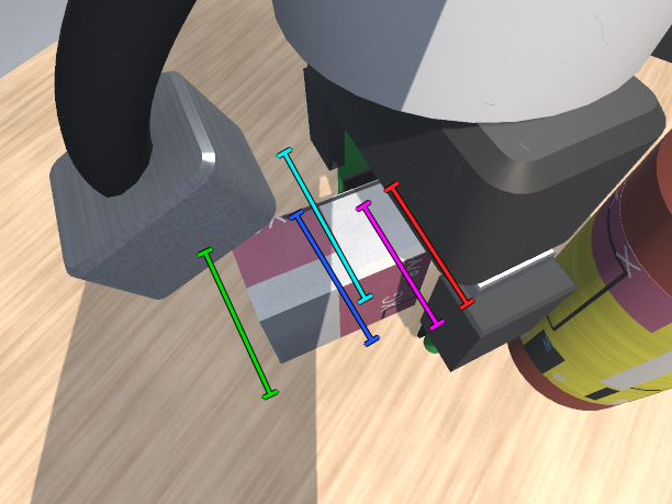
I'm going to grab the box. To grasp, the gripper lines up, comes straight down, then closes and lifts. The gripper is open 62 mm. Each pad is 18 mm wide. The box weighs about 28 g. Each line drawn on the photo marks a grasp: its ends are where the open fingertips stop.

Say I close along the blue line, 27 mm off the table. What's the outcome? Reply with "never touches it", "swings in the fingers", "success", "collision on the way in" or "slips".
success
